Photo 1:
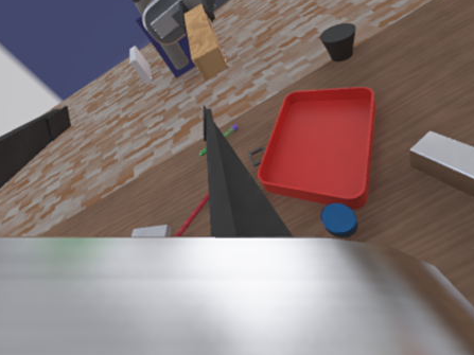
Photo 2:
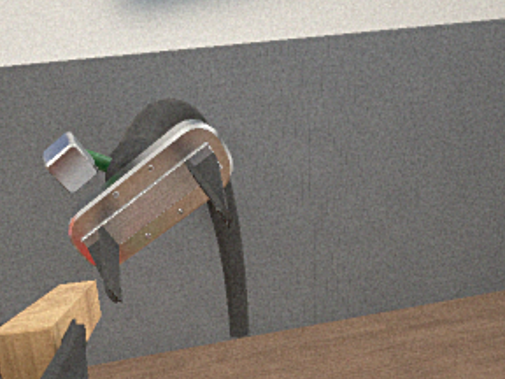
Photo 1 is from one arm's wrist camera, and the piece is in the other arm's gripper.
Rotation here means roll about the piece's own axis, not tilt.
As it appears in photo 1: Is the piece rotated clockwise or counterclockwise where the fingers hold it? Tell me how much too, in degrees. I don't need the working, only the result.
Clockwise, 7°
